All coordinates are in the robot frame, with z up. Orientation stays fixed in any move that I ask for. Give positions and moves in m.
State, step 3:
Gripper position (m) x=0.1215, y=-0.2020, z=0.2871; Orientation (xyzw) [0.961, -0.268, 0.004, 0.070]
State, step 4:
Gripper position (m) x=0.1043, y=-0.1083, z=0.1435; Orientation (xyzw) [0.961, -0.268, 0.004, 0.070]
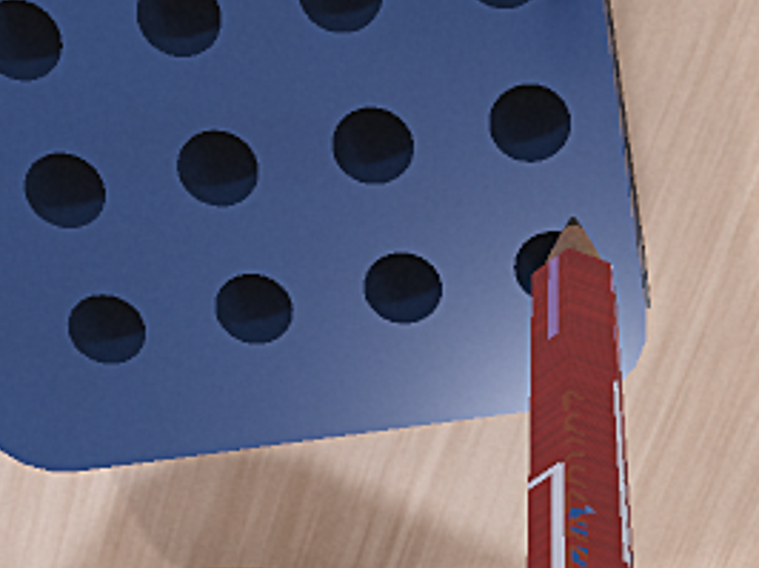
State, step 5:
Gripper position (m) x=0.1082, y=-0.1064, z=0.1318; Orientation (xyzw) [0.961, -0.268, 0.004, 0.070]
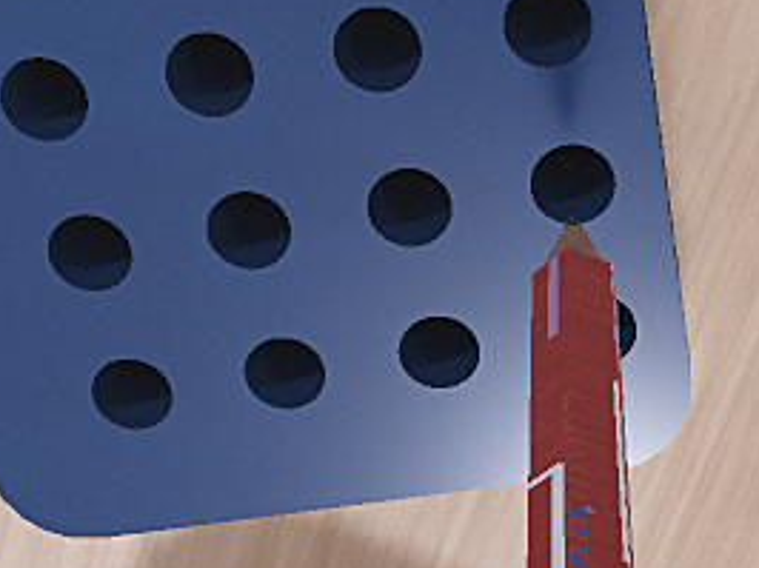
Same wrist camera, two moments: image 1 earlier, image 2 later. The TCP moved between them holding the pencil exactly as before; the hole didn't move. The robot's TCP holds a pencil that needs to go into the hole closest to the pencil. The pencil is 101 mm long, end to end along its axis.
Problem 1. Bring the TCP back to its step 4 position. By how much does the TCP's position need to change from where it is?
x=-0.0039, y=-0.0019, z=0.0117
